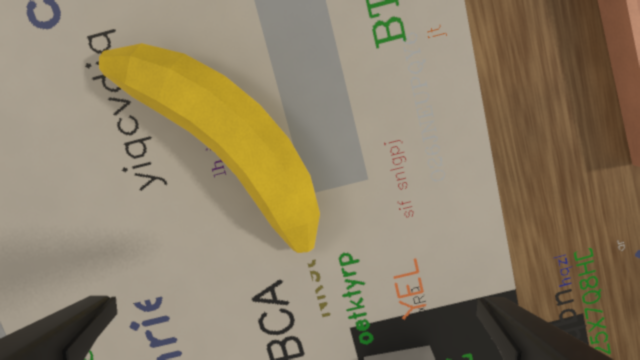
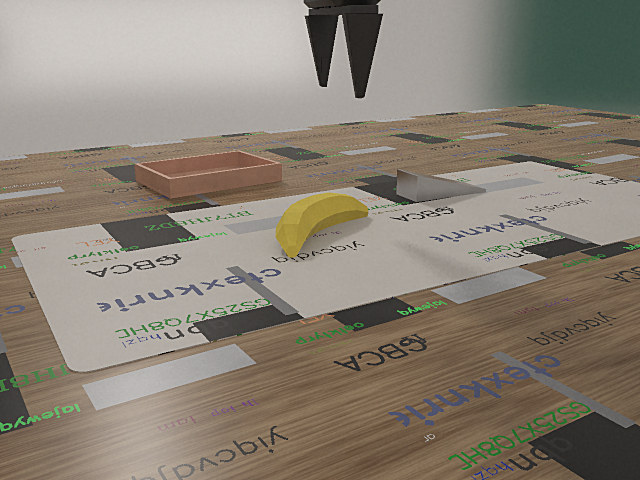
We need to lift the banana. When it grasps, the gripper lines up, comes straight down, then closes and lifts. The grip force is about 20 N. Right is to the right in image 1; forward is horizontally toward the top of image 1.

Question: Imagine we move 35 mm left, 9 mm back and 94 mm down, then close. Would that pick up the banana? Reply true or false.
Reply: false

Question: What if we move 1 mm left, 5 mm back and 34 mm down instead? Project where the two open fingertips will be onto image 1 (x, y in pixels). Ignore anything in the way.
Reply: (158, 269) and (441, 270)

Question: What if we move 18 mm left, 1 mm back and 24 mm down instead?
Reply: (91, 272) and (395, 273)

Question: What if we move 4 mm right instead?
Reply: (132, 304) and (491, 305)

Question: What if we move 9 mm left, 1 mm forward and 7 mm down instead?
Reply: (96, 290) and (437, 291)
